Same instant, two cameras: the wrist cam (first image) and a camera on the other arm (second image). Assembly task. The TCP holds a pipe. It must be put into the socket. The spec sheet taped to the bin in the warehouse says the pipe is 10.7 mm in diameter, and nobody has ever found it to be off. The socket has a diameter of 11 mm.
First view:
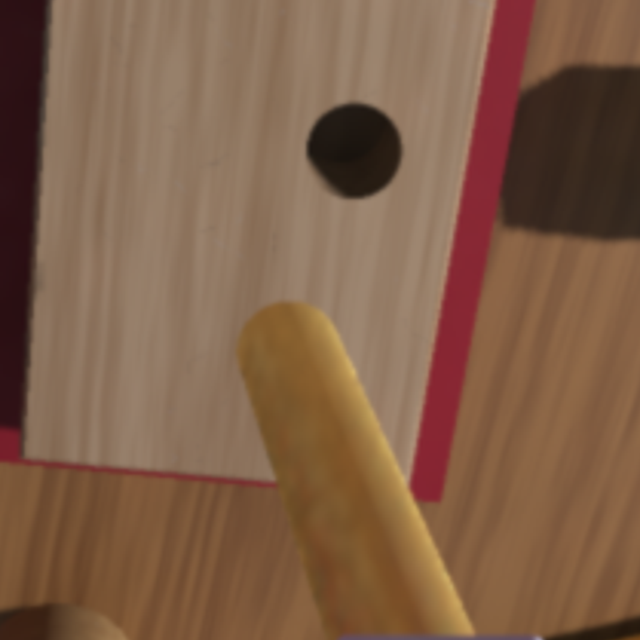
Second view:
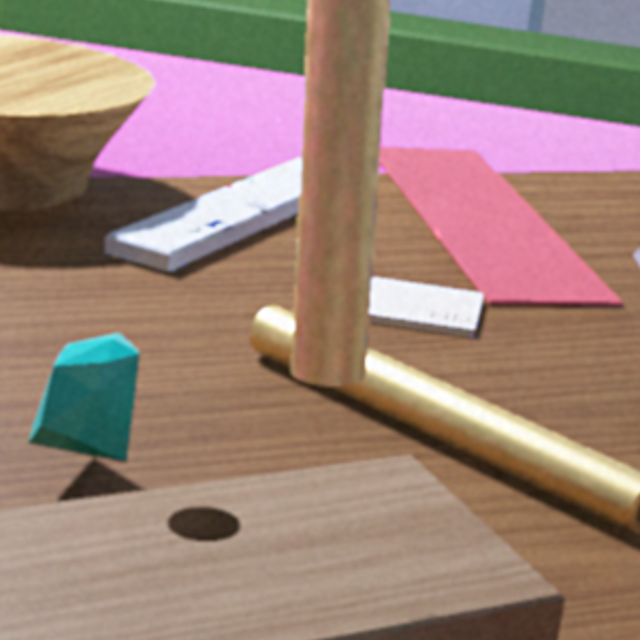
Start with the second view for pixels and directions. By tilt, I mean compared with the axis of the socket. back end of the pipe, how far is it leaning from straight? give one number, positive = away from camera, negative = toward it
+4°
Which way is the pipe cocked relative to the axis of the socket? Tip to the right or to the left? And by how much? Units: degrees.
right, 2 deg
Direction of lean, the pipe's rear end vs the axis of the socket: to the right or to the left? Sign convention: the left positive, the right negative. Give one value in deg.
2
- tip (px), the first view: (287, 350)
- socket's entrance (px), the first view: (354, 151)
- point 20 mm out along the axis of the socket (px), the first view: (374, 205)
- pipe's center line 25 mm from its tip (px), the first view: (327, 451)
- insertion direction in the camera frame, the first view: [-0.14, -0.52, 0.84]
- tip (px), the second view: (328, 372)
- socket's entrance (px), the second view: (204, 523)
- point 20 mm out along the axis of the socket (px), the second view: (211, 401)
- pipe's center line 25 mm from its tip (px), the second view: (338, 200)
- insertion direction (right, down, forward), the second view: [-0.11, 0.90, 0.43]
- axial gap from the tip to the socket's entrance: 26.3 mm
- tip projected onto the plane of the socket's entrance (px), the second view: (313, 534)
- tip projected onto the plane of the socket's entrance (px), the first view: (271, 266)
